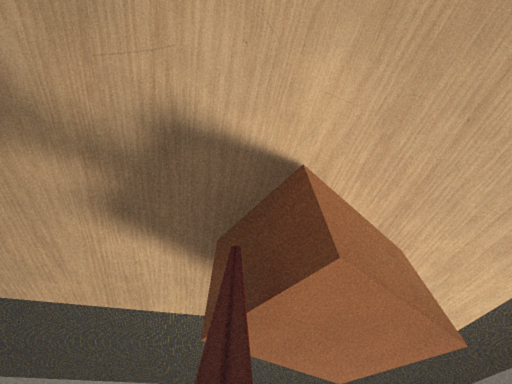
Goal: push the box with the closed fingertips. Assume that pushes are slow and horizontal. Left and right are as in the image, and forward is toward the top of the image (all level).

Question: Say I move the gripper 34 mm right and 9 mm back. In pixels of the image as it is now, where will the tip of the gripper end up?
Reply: (290, 257)

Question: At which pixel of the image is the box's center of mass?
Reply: (323, 285)

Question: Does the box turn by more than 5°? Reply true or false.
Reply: true

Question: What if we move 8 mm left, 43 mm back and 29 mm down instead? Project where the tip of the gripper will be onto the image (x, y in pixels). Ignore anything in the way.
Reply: (231, 256)

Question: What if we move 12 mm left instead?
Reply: (216, 249)

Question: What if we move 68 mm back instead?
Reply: (240, 305)

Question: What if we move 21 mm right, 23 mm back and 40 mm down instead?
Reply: (266, 228)
